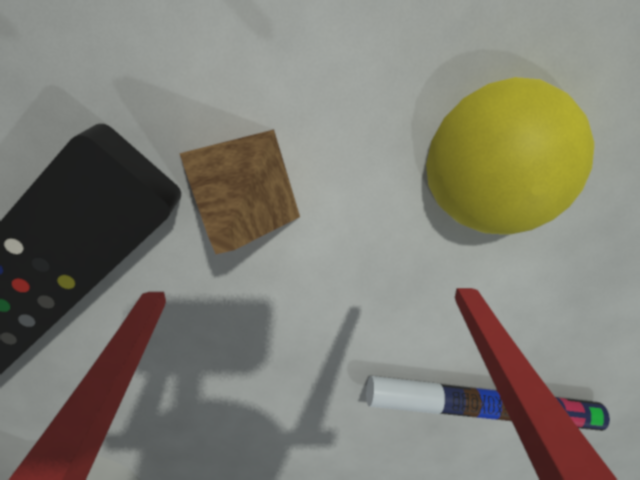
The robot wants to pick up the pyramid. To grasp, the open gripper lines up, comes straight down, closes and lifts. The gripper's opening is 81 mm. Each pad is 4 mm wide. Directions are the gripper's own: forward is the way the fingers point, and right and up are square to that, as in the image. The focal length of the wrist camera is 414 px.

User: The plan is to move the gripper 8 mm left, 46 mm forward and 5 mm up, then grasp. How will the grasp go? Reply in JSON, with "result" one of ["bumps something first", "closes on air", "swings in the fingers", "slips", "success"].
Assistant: {"result": "success"}

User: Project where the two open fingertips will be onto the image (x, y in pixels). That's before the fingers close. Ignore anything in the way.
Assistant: [177, 208] and [397, 206]

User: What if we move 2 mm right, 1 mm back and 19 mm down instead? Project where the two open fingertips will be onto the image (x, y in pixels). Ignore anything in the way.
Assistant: [182, 347] and [452, 343]

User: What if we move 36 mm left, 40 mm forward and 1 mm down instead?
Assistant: [97, 231] and [322, 229]

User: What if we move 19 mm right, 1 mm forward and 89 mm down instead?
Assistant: [256, 478] and [463, 473]
